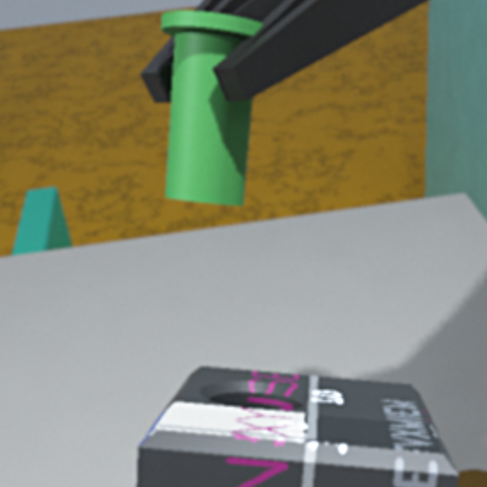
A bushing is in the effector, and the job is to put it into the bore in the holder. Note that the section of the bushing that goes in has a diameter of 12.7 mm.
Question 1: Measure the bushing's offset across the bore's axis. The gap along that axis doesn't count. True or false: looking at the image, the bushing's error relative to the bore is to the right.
False
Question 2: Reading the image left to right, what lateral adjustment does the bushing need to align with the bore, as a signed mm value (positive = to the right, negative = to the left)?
+10.2 mm
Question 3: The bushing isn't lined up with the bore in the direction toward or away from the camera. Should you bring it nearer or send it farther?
Nearer
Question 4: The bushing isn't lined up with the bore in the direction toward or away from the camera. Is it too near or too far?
Too far
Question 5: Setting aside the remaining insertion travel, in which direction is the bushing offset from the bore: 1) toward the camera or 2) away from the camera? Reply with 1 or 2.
2
